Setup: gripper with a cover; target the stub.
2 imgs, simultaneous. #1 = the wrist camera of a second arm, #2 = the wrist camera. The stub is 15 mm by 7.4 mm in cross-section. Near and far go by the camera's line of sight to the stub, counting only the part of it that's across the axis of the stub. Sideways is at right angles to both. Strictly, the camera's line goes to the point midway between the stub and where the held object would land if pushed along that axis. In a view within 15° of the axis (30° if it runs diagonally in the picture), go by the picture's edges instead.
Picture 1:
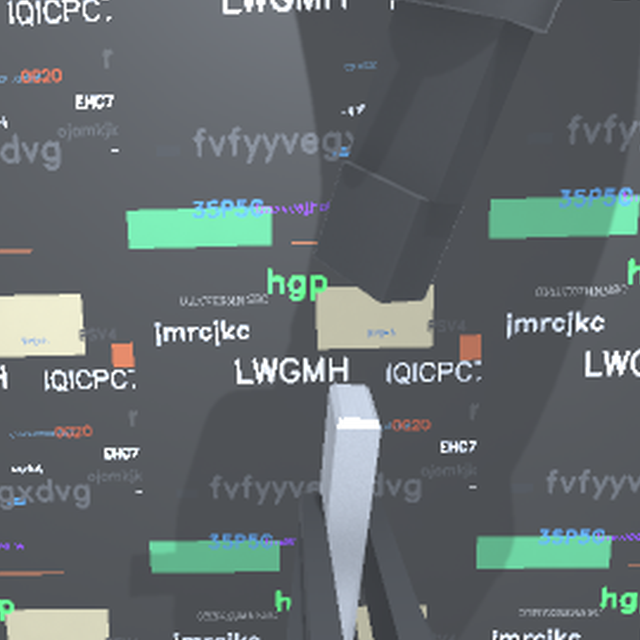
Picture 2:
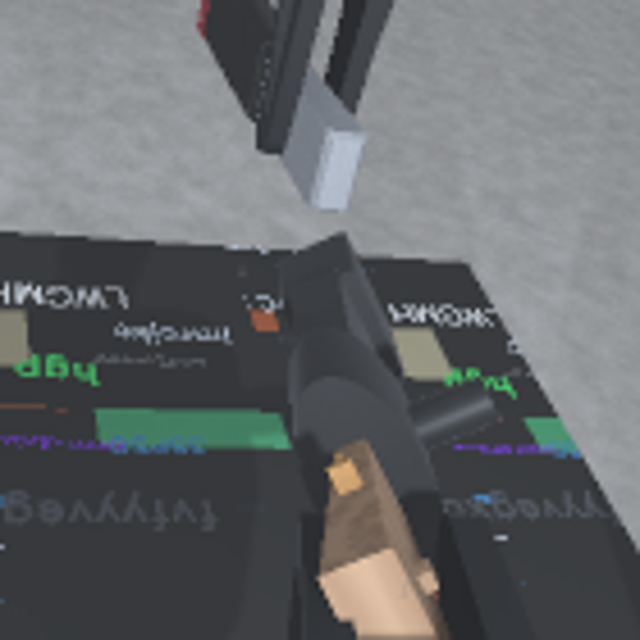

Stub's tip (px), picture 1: (354, 400)
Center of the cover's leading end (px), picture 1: (367, 278)
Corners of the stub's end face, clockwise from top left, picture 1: (332, 382), (367, 383), (378, 421), (339, 419)
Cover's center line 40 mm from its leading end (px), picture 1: (450, 46)
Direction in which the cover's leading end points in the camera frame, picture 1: [-0.24, 0.86, 0.45]
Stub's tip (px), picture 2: (339, 175)
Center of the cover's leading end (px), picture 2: (335, 296)
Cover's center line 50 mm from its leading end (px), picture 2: (363, 447)
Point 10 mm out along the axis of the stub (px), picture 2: (355, 198)
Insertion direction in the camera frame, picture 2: [-0.18, -0.40, 0.90]
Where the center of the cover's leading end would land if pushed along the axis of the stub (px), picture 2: (309, 247)
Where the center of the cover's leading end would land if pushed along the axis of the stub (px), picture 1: (357, 367)

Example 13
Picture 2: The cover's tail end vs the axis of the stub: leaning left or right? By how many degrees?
Left, 5 degrees

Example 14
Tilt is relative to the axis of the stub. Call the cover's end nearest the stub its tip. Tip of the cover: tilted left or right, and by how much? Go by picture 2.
Right by 5°

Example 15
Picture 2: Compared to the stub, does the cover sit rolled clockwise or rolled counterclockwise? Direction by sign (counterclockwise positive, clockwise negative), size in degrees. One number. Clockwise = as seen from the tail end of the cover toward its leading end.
36

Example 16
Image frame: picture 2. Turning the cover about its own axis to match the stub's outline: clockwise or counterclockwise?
Clockwise

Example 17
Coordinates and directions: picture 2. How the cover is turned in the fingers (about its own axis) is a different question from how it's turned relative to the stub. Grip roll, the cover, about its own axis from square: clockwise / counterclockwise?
Counterclockwise

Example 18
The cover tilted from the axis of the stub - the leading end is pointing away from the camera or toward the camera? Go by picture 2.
Away

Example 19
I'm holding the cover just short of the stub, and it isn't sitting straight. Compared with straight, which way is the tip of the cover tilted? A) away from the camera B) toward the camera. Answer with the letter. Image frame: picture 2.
A

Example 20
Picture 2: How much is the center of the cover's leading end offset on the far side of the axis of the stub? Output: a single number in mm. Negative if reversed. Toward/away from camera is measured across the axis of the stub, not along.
9

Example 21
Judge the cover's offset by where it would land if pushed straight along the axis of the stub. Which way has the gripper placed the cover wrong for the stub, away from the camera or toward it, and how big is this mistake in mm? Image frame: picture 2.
Away from the camera, 9 mm.

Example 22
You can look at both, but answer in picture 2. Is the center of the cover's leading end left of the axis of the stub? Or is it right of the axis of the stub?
Left

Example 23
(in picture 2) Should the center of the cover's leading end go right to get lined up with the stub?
Yes

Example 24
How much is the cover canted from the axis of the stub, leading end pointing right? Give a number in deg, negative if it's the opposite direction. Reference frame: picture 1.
-13
